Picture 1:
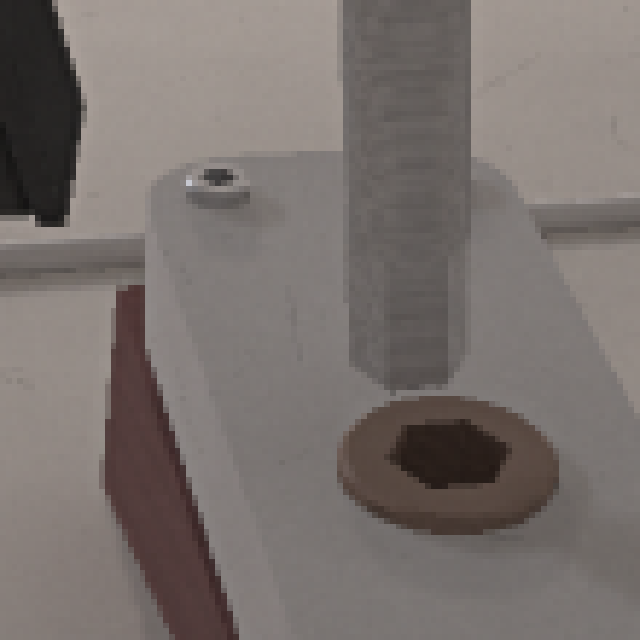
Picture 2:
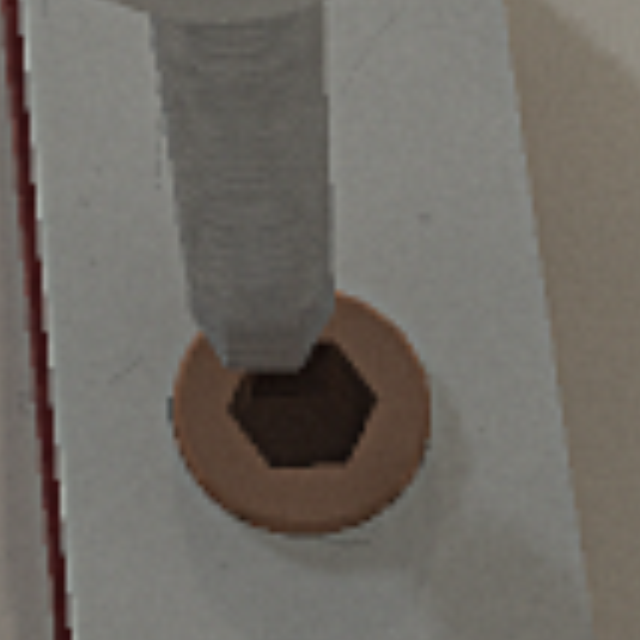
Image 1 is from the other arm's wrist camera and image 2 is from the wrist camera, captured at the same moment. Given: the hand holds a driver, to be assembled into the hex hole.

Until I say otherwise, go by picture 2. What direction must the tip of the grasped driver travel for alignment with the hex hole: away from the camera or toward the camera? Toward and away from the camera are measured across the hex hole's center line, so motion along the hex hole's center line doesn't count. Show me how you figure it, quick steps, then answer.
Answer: Picture 2: leading end at [262, 313], hex hole at [302, 403]
Picture 1: leading end at [409, 363], hex hole at [449, 453]
Let g be the gap along the axis, d the offset away from picture 2's camera, and s the offset to the right in picture 2
s ≈ -3.0 mm
In picture 2 it looks 4.5 mm out along the axis: 0.33 g + 0.94 d + 0.02 s = 4.5
In picture 1 it looks 5.7 mm out along the axis: 0.82 g + 0.57 d + 0.03 s = 5.7
Solving: g = 4.9 mm, d = 3.1 mm
Answer: Toward

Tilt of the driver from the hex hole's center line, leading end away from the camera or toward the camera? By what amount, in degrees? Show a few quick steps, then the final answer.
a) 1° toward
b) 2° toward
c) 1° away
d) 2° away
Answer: Leading end at [262, 313]
30 mm back along its center line: [245, 109]
If it were straight, that would be at [293, 98]
The difference has a component of 17.9 px toward the camera
At about 19.0 px/mm, that's 17.9 / 19.0 = 0.9 mm
Its tail end leans asin(0.9 / 30) = 2° that way, so its leading end points away from the camera
Answer: d

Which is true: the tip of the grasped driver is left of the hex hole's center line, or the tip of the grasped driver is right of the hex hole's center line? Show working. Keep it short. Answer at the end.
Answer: Leading end at [262, 313], hex hole at [302, 403]
Gap along the axis ≈ 4.9 mm
Pushed straight in, it lands at [258, 343]
Its miss has a component of 53.4 px left
Scale that way ≈ 17.99 px/mm
Offset = 53.4 / 17.99 = 3.0 mm
Answer: Left

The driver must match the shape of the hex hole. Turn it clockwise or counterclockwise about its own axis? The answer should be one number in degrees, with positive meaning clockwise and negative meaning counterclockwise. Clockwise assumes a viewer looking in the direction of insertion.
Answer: -4

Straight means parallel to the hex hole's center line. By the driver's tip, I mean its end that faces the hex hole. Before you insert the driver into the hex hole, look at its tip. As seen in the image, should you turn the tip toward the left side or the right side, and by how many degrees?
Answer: The left side, 4 degrees
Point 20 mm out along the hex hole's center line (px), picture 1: [472, 190]
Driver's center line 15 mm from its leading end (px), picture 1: [407, 167]
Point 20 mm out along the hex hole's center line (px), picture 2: [325, 277]
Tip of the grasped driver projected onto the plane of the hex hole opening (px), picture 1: [404, 424]

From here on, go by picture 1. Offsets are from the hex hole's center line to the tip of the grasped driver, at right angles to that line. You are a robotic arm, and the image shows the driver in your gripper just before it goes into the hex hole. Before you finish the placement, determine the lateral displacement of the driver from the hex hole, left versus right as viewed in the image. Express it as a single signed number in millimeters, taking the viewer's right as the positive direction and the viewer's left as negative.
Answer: -3.1 mm
